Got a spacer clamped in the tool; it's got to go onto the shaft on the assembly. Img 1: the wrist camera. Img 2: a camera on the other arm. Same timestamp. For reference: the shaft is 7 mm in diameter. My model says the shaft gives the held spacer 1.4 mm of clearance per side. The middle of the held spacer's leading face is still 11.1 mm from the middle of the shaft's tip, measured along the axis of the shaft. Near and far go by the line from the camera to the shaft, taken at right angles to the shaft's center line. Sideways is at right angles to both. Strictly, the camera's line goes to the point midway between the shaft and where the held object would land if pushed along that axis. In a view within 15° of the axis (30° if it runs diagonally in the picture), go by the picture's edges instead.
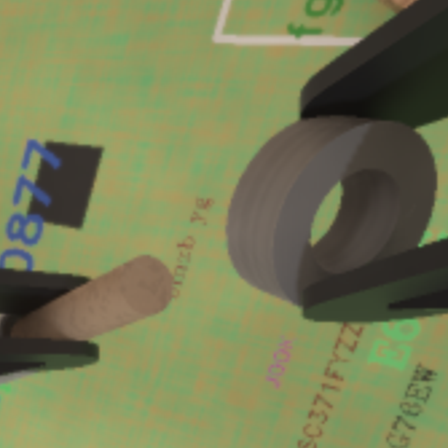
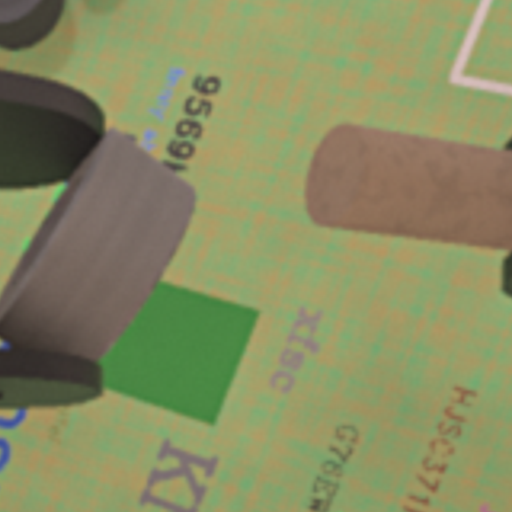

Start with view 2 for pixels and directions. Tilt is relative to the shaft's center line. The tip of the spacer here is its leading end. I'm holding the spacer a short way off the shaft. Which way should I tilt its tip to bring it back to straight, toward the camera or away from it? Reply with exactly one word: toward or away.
away

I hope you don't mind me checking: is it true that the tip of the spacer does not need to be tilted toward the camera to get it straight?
Yes

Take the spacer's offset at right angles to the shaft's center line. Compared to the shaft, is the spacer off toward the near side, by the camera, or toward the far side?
Toward the far side, 8.7 mm.

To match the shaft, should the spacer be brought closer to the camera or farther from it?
Closer

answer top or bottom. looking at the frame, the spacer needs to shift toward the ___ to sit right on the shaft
top

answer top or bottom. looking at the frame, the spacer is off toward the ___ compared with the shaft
bottom

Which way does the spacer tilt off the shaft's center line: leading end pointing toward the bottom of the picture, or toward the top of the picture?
down

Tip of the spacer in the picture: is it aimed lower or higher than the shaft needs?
lower
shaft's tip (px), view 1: [147, 285]
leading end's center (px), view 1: [300, 207]
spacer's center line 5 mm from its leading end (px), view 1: [334, 216]
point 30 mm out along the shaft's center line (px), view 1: [361, 188]
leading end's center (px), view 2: [127, 288]
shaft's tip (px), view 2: [333, 175]
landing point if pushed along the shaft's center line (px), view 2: [248, 299]
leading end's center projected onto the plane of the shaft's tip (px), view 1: [231, 240]
